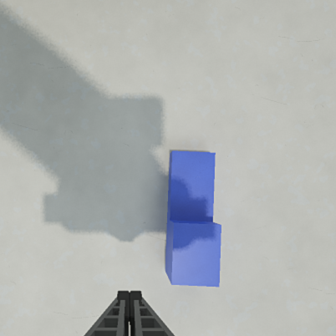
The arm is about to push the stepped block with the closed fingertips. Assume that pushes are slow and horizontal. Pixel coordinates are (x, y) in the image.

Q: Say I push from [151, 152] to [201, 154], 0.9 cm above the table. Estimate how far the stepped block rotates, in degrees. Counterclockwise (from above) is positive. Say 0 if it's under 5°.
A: -24
